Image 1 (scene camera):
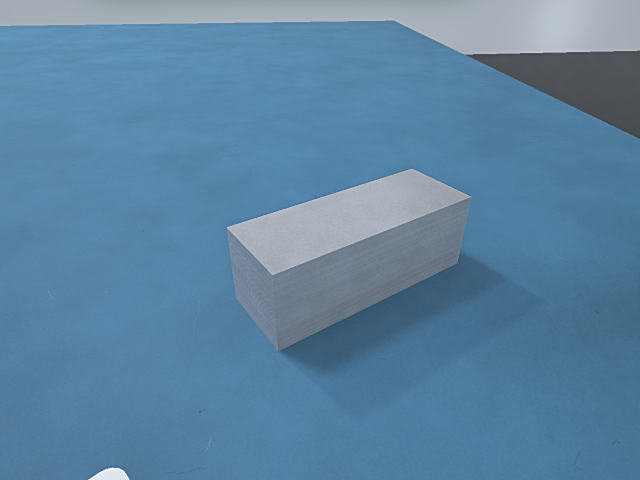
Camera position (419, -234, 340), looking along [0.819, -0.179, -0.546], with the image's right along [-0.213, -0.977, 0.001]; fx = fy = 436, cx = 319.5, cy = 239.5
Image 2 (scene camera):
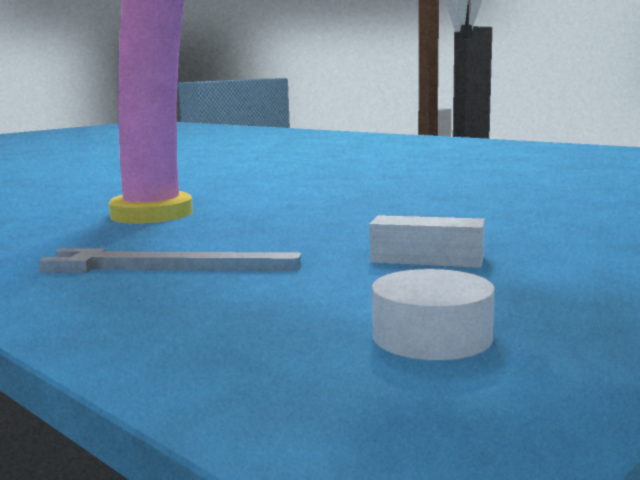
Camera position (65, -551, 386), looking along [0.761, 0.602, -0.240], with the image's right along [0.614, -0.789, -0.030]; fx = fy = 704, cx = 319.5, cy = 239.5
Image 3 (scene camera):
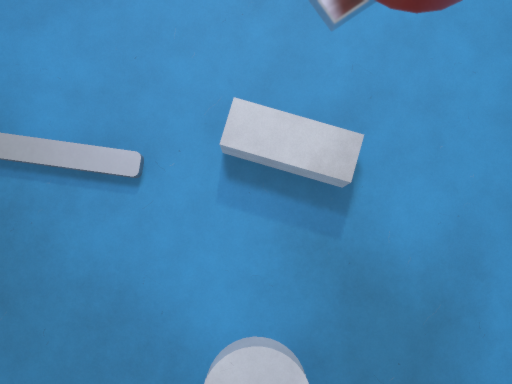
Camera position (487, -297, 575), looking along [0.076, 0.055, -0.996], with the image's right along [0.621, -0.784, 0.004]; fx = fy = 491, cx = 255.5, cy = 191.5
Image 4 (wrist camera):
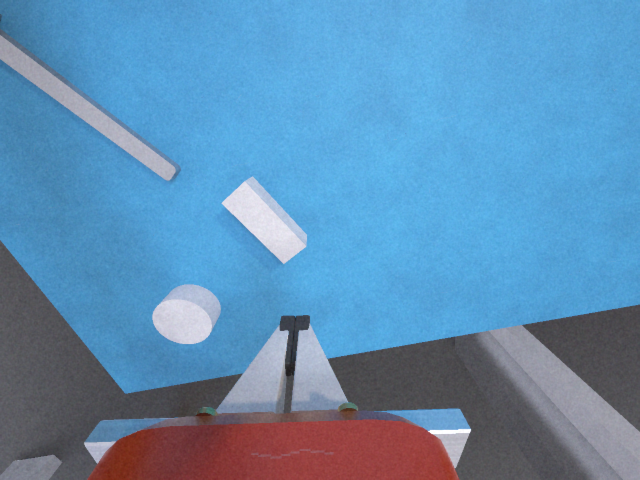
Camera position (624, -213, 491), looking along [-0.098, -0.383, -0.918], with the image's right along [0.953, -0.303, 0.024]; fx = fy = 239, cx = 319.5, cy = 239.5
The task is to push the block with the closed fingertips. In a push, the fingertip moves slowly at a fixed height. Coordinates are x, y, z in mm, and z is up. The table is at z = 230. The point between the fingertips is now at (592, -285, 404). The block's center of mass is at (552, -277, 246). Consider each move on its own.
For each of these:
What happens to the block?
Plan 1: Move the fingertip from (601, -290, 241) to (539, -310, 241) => It slides, and turns clockwise by about 55° (seen from above).
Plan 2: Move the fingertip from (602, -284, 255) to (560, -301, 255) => It slides, and turns clockwise by about 25° (seen from above).
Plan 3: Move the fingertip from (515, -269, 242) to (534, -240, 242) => It slides, and turns clockwise by about 25° (seen from above).
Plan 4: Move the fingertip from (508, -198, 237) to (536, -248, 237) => It slides along with almost no turn.
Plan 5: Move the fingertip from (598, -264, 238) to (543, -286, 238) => It slides, and turns clockwise by about 30° (seen from above).
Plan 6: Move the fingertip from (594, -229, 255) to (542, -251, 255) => It slides, and turns counterclockwise by about 25° (seen from above).
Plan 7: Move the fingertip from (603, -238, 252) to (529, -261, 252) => It slides, and turns counterclockwise by about 40° (seen from above).
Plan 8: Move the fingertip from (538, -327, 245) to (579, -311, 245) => It slides, and turns counterclockwise by about 35° (seen from above).
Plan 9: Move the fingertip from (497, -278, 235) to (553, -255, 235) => It slides, and turns clockwise by about 40° (seen from above).
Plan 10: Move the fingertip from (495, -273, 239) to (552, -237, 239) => It slides, and turns clockwise by about 40° (seen from above).
